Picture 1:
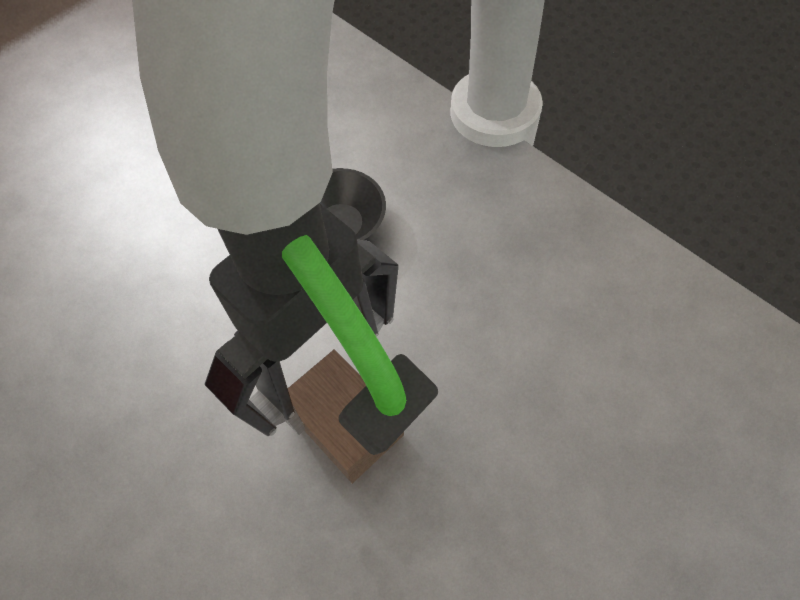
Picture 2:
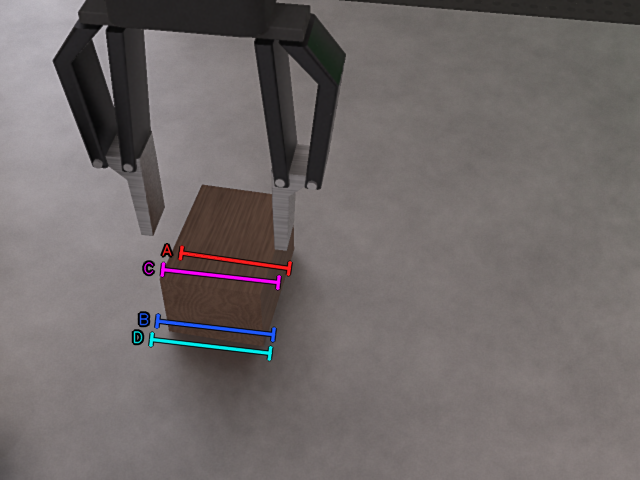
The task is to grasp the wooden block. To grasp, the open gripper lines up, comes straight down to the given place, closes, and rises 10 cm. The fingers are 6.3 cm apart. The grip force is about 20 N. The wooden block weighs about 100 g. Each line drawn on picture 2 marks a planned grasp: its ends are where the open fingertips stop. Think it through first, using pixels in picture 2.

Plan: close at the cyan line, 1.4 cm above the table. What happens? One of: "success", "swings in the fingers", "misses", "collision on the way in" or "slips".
Open fingertips: (151, 339) and (269, 353)
Way in: clear.
Between the pads: nothing. They close 0.3 cm to the side of it.
Answer: misses
